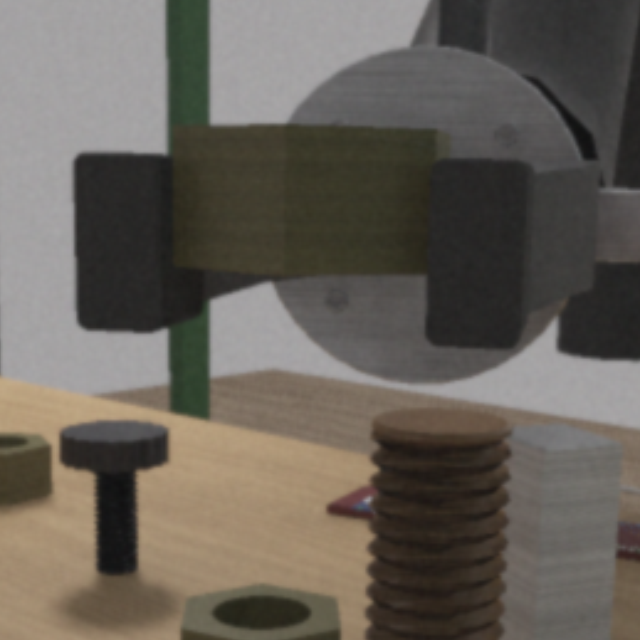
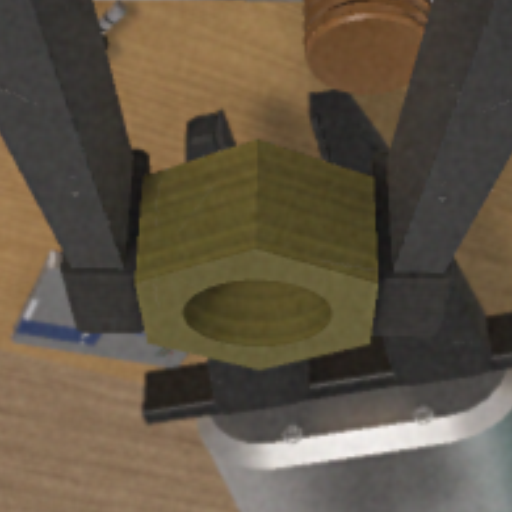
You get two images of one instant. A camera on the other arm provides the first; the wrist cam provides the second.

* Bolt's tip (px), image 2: [369, 58]
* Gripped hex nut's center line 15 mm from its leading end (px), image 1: [317, 146]
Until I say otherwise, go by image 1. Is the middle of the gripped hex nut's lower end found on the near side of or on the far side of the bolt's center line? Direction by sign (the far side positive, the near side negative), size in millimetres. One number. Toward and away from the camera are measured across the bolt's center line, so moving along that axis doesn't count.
-6
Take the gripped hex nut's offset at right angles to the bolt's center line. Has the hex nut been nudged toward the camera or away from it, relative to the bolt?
Toward it
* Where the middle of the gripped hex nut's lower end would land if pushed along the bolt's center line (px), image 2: [261, 93]
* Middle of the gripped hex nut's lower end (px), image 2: [259, 209]
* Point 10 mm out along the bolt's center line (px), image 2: [371, 112]
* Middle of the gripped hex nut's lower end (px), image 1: [315, 265]
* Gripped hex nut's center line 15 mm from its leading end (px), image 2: [258, 302]
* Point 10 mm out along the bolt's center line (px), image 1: [444, 347]
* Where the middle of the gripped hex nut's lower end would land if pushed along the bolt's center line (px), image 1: [312, 426]
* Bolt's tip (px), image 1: [441, 420]
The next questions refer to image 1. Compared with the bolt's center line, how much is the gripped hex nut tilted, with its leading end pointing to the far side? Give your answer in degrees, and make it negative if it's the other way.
0
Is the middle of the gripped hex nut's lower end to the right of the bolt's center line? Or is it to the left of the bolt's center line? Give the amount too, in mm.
Left, 17 mm
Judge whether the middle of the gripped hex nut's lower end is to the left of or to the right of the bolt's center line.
Left
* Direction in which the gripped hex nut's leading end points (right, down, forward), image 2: [0.00, -0.84, 0.54]
